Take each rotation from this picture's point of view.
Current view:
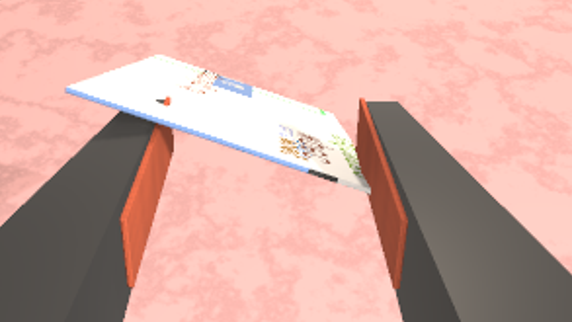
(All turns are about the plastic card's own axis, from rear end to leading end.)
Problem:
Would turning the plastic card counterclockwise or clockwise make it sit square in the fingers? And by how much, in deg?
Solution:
18.5° counterclockwise
